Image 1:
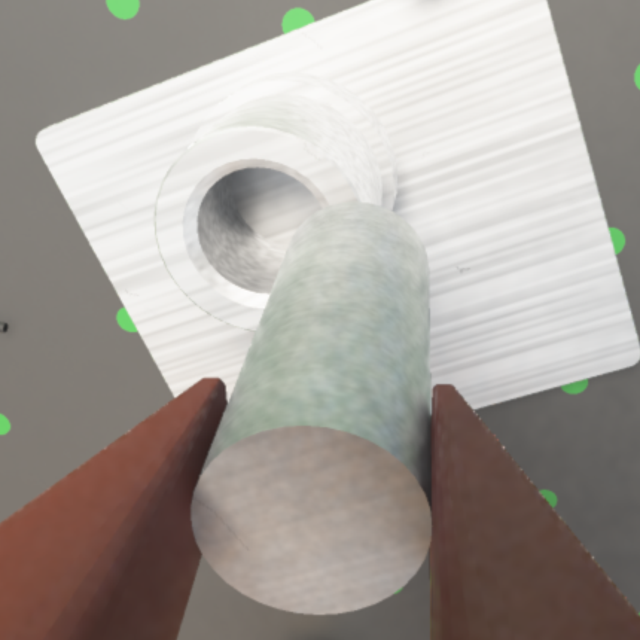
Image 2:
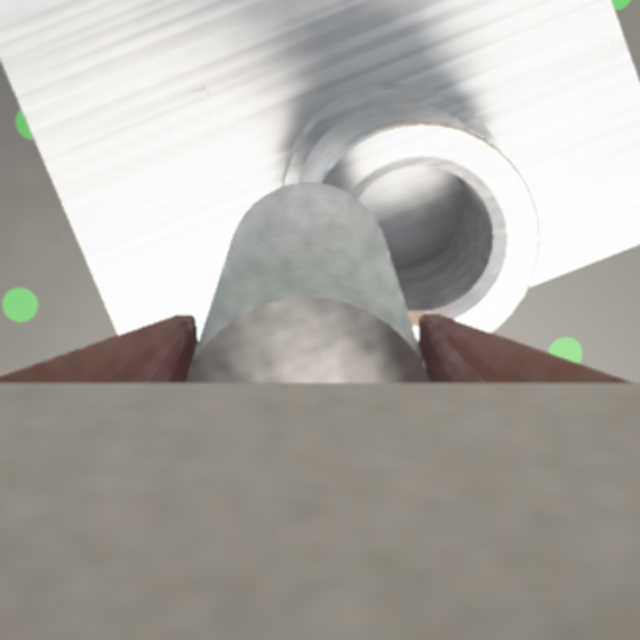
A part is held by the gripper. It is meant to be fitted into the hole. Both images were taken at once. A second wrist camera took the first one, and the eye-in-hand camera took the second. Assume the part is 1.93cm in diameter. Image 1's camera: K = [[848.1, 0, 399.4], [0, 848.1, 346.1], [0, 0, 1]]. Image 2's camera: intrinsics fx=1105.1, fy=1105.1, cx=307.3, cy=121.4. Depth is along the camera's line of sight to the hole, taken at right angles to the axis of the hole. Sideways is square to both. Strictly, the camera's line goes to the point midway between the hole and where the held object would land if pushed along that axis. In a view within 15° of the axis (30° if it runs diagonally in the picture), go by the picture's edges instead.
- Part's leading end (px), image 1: (357, 271)
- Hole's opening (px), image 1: (260, 236)
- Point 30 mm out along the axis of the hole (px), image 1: (205, 326)
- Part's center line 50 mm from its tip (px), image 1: (313, 512)
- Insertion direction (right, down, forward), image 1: [0.06, -0.46, 0.89]
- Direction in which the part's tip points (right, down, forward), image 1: [0.03, -0.47, 0.88]
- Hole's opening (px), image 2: (421, 242)
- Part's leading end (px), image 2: (307, 261)
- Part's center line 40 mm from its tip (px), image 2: (307, 371)
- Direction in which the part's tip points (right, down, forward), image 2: [0.00, -0.11, 0.99]
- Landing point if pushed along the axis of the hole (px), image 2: (304, 240)
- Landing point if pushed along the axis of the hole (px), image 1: (365, 243)
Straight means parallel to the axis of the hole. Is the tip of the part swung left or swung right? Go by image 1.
It's swung left.
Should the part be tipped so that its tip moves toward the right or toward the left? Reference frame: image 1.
Its tip should move toward the right.
